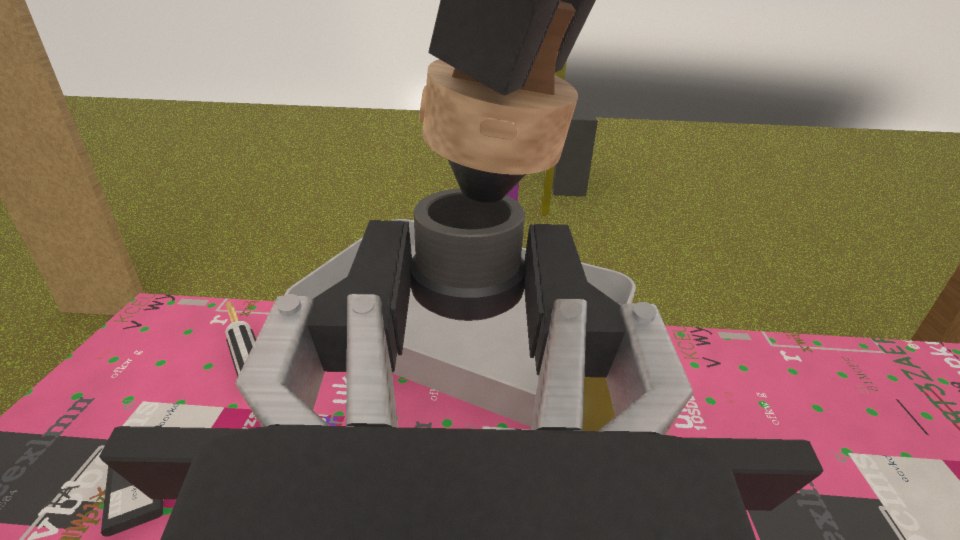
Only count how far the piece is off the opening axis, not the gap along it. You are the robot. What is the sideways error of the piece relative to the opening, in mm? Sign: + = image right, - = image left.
+3.1 mm
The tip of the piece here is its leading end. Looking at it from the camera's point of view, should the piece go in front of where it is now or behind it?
front
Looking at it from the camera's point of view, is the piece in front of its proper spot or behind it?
behind
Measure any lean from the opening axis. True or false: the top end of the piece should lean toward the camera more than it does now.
False
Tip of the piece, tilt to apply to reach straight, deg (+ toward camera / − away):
5°
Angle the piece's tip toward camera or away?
toward
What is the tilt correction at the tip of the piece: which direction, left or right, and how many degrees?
Right, 8°
